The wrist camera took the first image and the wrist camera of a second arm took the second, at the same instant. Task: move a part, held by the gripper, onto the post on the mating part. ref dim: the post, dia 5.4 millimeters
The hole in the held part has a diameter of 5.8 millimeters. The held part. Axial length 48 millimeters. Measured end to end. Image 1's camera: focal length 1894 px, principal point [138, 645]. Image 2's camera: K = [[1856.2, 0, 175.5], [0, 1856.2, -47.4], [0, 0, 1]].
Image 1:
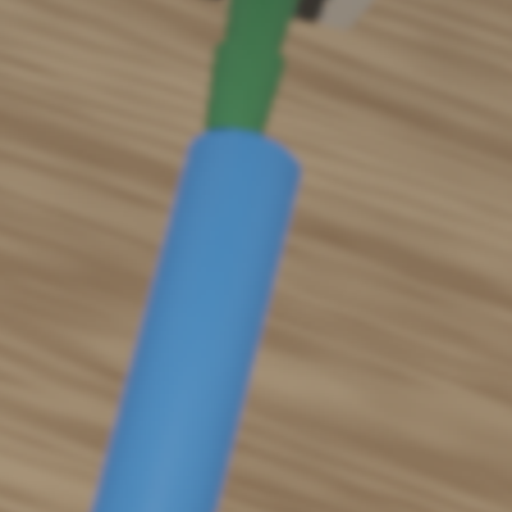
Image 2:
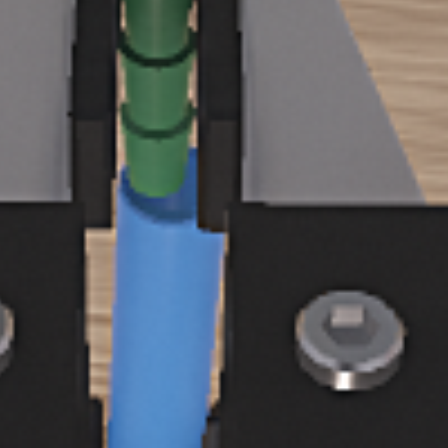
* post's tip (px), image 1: [230, 143]
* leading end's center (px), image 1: [245, 158]
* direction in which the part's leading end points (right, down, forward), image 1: [0.24, -0.94, 0.23]
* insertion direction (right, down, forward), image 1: [0.21, -0.95, 0.21]
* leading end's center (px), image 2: [173, 181]
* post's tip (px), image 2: [156, 175]
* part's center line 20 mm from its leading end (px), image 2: [162, 345]
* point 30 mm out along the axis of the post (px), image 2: [155, 409]
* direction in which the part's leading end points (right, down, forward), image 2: [0.05, -0.75, -0.66]
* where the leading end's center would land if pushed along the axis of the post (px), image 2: [173, 173]
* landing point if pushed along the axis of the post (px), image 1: [247, 148]

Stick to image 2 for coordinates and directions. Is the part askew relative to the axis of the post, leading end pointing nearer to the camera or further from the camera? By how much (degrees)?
1 deg further

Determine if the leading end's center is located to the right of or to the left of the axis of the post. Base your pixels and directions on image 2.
right

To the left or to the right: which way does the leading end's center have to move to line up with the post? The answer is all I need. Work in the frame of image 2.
left
